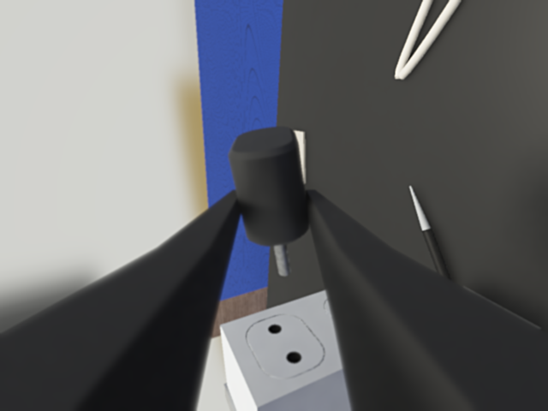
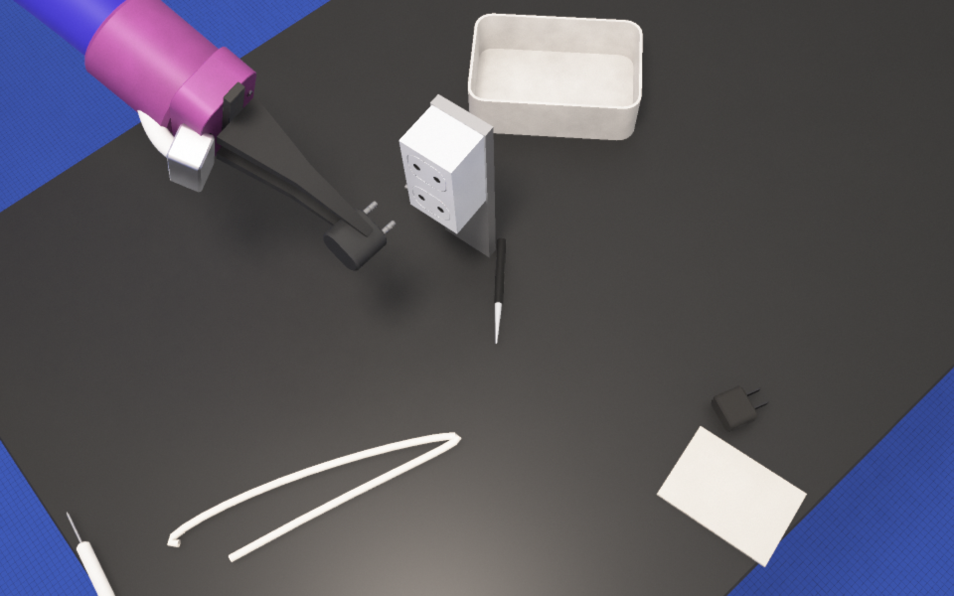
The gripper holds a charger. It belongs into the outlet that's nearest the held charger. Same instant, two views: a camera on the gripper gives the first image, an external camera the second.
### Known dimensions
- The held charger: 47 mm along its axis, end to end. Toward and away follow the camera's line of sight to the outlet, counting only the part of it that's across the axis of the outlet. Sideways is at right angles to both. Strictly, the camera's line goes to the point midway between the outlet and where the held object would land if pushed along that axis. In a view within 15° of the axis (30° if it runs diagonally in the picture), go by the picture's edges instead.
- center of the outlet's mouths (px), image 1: (283, 342)
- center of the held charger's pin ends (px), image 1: (284, 257)
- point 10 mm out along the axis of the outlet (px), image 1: (283, 324)
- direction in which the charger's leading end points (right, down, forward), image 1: [0.16, 0.89, 0.42]
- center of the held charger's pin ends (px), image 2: (385, 212)
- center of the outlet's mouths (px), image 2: (426, 173)
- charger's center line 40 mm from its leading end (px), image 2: (346, 246)
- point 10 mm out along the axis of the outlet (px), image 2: (418, 182)
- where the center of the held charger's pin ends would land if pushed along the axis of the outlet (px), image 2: (422, 170)
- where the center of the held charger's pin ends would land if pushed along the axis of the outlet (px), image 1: (287, 348)
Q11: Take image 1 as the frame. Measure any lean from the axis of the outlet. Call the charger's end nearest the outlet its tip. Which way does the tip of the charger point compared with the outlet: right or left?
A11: Right
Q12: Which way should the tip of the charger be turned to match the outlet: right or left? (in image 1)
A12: Left
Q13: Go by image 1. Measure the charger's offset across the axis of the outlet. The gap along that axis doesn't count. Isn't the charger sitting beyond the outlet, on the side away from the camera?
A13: No
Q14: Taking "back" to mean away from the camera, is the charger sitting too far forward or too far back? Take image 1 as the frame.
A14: too far forward
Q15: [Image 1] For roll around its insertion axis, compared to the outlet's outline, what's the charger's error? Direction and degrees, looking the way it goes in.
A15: Clockwise 25°
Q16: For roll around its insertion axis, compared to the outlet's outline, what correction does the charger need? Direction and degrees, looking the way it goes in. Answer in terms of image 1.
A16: Counterclockwise 25°
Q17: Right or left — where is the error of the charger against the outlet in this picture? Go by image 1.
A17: Right
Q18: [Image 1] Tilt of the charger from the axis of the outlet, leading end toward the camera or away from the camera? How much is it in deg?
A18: away, 6 deg
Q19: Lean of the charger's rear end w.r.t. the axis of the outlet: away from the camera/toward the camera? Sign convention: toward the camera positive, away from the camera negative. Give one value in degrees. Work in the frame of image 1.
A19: +6
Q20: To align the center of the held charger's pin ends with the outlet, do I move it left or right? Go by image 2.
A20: right
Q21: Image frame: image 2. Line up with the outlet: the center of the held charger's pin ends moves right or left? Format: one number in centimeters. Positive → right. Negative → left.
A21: +0.3
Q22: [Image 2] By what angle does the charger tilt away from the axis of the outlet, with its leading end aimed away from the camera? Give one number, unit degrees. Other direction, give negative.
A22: +7
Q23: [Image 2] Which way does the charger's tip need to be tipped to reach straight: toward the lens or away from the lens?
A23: Toward the lens, by 7°.
